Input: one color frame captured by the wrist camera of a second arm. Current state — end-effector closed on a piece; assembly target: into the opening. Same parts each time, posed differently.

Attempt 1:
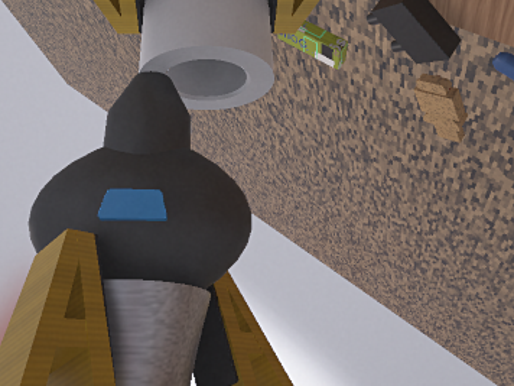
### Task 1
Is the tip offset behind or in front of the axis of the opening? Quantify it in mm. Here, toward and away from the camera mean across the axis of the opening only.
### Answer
0 mm

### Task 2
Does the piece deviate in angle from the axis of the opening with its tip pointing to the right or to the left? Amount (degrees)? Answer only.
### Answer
1 degree right

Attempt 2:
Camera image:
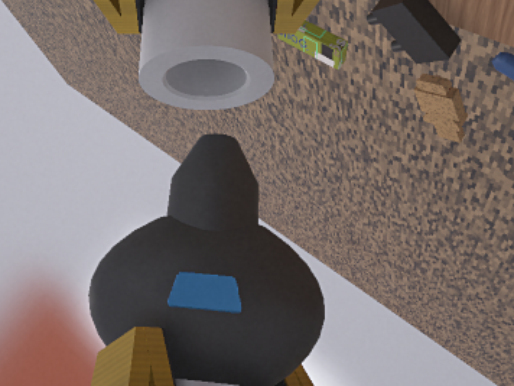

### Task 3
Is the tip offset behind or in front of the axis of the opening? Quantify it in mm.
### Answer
1 mm behind

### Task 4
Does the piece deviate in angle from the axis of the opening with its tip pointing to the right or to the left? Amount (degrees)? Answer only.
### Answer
5 degrees right

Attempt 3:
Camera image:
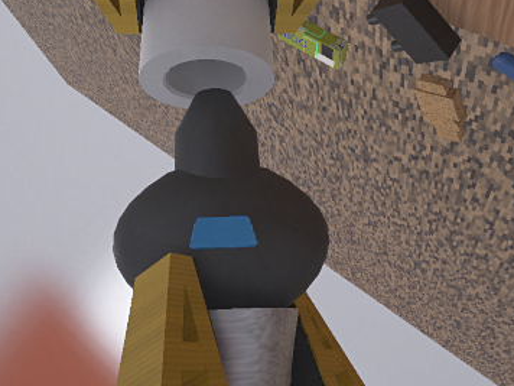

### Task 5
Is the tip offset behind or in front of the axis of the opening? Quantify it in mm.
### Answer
1 mm behind

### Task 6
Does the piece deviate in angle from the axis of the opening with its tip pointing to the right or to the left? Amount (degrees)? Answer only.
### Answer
2 degrees left

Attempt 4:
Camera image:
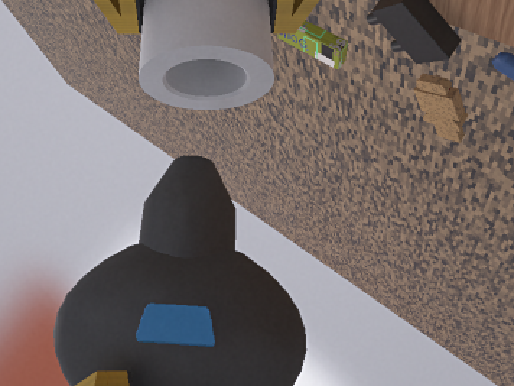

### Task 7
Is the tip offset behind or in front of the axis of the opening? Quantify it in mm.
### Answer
0 mm

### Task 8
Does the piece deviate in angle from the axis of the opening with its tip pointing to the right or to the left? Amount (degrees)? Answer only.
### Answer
4 degrees right

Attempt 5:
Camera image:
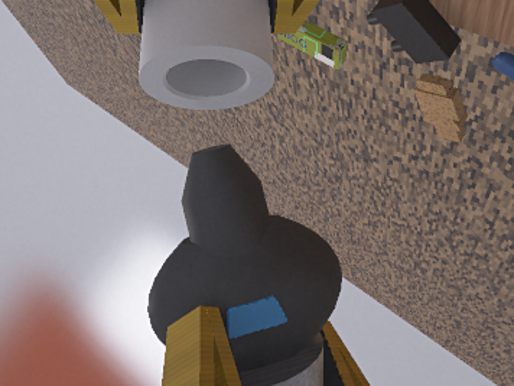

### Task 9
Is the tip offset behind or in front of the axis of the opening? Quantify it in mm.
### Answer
4 mm behind

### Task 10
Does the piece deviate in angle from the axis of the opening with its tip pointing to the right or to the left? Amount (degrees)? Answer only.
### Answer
14 degrees left

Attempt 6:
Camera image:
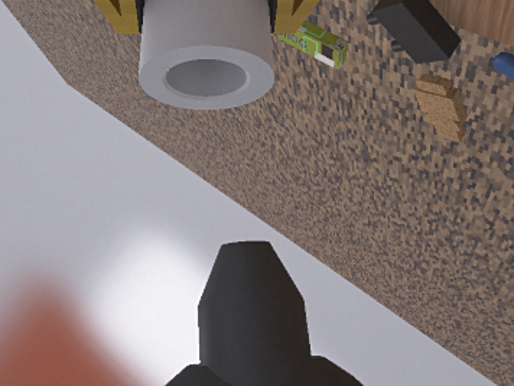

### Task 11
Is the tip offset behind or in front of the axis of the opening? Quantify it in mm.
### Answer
5 mm in front

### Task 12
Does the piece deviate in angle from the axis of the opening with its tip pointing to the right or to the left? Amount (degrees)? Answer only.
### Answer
3 degrees left
